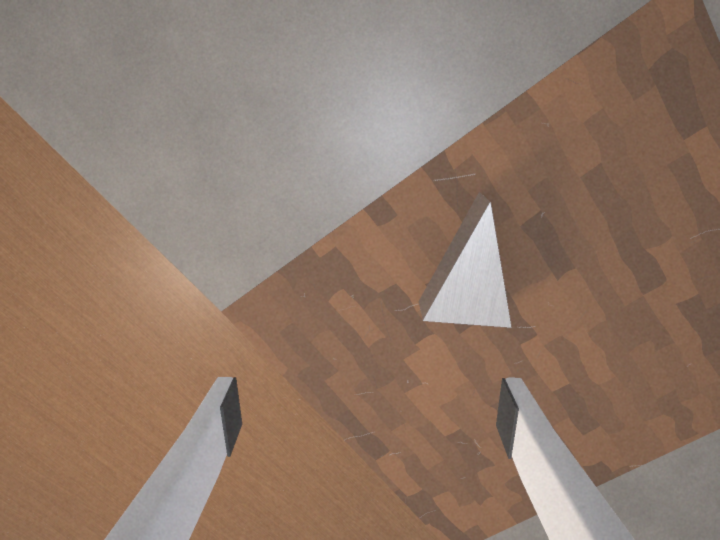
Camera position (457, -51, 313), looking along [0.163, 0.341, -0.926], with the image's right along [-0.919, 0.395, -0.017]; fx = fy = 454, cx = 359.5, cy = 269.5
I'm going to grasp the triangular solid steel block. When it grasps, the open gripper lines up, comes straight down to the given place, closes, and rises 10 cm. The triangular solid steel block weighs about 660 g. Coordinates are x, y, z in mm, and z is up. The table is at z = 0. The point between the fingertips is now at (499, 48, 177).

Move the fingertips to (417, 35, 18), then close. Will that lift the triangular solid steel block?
No.
